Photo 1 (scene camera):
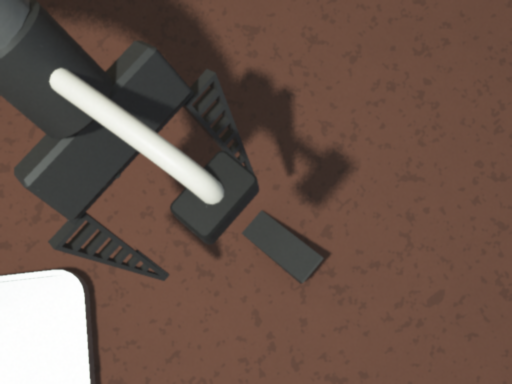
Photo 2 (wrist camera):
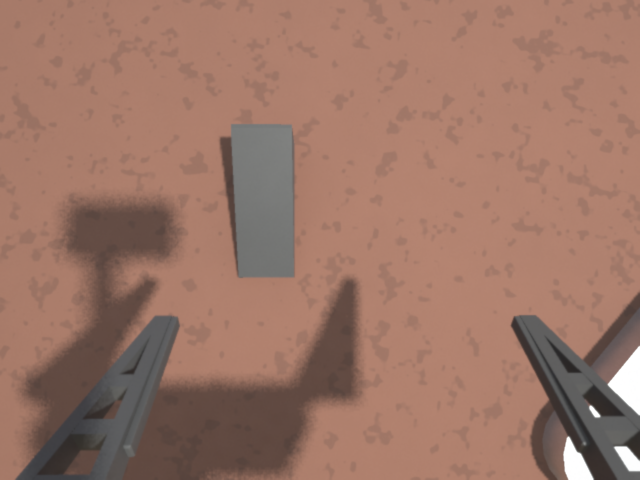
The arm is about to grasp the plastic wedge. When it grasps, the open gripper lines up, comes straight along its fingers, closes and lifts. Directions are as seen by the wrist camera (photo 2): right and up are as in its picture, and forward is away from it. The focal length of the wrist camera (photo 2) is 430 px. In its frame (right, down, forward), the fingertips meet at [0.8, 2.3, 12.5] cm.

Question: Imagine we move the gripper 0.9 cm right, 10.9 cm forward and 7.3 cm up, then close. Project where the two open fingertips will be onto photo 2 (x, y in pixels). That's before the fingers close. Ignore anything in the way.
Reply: [261, 147] and [439, 148]

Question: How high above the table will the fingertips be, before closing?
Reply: 1.1 cm

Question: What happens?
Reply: A finger hits the plastic wedge on the way in.

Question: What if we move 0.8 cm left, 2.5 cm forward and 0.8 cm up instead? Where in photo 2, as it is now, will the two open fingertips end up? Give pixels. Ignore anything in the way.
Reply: [179, 283] and [456, 283]

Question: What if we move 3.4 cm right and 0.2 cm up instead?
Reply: [295, 311] and [626, 311]

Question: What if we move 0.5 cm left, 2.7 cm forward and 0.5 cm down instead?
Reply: [190, 320] and [464, 320]

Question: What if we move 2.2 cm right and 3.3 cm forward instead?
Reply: [268, 303] and [531, 303]
